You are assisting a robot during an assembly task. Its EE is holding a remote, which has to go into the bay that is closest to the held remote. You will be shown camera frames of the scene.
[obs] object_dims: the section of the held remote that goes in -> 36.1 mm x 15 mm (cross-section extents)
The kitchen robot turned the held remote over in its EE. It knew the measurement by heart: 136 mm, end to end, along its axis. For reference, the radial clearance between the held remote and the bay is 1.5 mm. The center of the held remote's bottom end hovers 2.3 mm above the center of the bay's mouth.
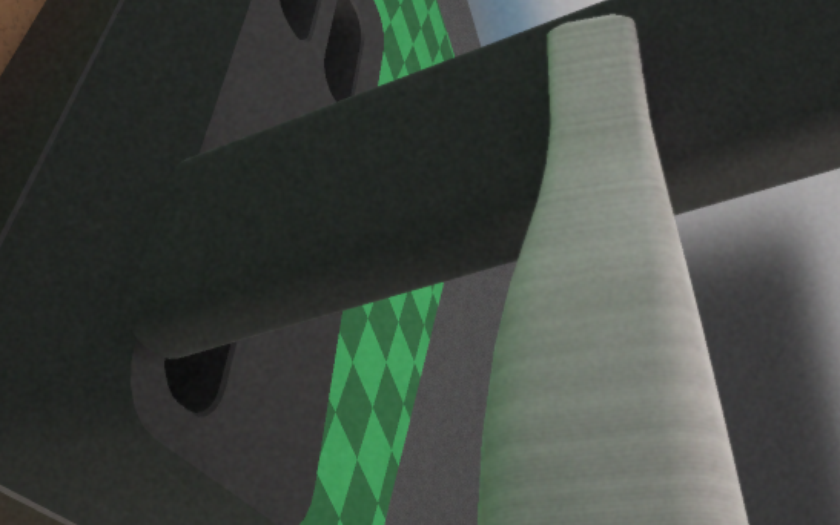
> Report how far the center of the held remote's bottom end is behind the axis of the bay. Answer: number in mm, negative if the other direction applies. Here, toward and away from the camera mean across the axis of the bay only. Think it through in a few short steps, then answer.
Leading end at (178, 254), bay at (215, 301)
Gap along the axis ≈ 2.3 mm
Pushed straight in, it lands at (166, 256)
Its miss has a component of 44.8 px toward the viewer
Scale that way ≈ 3.3 px/mm
Offset = 44.8 / 3.3 = 13.6 mm
=> -13.6

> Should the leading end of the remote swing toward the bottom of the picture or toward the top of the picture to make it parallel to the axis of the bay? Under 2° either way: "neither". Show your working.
Leading end at (178, 254)
50 mm back along its center line: (431, 169)
If it were straight, that would be at (457, 208)
The difference has a component of 39.8 px toward the top of the picture
At about 6.44 px/mm, that's 39.8 / 6.44 = 6.2 mm
Its back end leans asin(6.2 / 50) = 7° that way, so its leading end points toward the bottom of the picture
=> Up

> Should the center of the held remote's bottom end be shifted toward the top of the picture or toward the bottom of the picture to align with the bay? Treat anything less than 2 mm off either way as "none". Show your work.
Leading end at (178, 254), bay at (215, 301)
Gap along the axis ≈ 2.3 mm
Pushed straight in, it lands at (166, 256)
Its miss has a component of 52.2 px toward the top of the picture
Scale that way ≈ 5.72 px/mm
Offset = 52.2 / 5.72 = 9.1 mm
=> Down

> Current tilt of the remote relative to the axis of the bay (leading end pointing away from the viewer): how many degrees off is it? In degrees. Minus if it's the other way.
9

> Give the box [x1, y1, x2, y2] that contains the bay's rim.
[167, 204, 254, 412]

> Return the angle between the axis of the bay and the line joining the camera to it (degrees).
58°

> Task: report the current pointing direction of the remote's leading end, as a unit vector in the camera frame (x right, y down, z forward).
[-0.89, 0.32, 0.31]

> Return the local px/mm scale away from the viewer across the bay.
3.1
